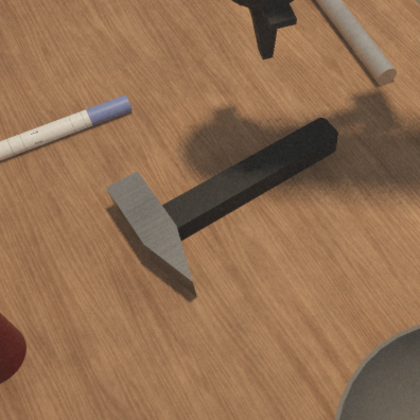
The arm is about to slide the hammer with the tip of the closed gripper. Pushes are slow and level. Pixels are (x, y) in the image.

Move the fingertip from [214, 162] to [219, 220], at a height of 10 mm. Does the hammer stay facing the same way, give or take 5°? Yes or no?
No
